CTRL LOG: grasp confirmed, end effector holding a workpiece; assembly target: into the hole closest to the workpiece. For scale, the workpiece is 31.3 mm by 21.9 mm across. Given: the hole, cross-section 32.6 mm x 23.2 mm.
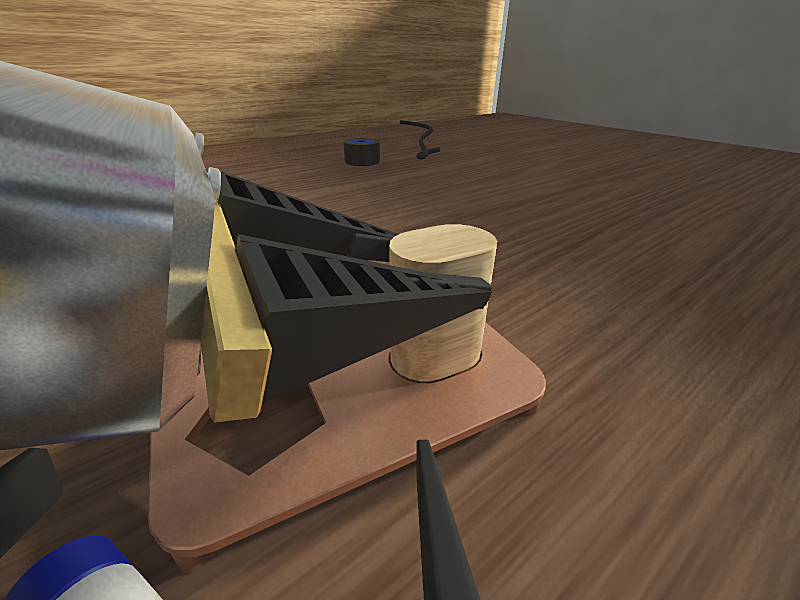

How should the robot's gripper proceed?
It's lined up and straight, so guide it straight in.
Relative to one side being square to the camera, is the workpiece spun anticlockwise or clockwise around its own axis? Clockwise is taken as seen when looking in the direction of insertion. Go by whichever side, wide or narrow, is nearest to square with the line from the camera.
Anticlockwise
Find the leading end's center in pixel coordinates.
(435, 353)
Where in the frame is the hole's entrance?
(435, 354)
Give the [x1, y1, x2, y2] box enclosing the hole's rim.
[388, 329, 481, 383]
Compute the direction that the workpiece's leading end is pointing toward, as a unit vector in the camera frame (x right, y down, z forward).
[-0.01, 0.84, 0.54]
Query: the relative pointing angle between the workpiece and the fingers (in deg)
71.6
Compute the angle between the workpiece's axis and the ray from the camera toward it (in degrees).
50.0
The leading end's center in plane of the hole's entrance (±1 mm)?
Yes
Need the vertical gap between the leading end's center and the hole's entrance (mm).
0.1
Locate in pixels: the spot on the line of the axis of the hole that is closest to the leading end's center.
(435, 353)
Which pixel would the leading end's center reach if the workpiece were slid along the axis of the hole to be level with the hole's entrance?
(435, 354)
